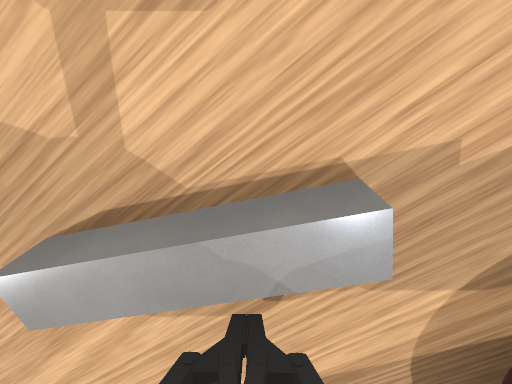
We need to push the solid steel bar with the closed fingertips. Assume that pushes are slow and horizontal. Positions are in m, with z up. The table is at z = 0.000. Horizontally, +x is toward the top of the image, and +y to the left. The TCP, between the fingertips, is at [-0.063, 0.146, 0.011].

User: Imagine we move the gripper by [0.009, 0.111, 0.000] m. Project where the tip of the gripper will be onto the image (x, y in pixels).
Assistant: [18, 301]

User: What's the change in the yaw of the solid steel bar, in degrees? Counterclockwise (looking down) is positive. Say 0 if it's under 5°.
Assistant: 0
